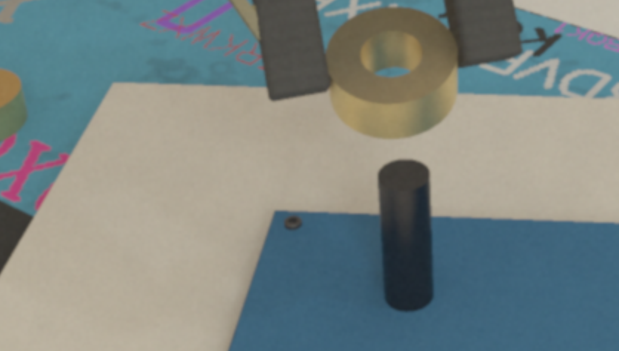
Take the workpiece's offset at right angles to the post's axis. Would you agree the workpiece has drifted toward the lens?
Yes
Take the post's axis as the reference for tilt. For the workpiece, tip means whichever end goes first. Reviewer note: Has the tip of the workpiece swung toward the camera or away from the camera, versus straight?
The tip has swung 16° away from the camera.
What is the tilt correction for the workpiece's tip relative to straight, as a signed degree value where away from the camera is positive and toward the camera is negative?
-16°
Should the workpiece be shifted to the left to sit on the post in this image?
No
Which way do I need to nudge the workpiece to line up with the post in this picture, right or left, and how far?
Right, 1.2 mm
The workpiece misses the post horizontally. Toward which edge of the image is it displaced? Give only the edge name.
left
